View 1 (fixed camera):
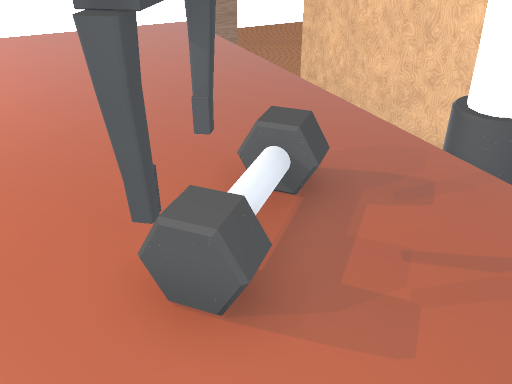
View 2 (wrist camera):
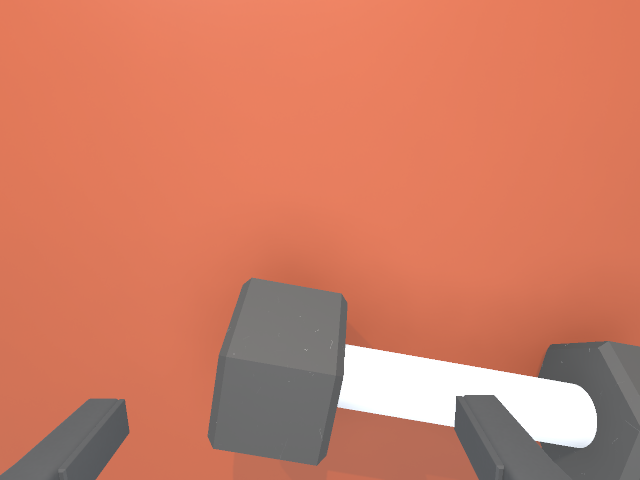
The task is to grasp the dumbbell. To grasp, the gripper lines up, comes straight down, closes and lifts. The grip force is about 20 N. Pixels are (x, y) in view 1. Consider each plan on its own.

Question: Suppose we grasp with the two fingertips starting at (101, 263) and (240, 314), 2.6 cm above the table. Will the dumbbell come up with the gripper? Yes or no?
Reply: No

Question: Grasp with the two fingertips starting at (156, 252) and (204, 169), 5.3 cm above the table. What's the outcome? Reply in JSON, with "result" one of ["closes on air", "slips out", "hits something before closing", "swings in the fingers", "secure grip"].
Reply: {"result": "slips out"}
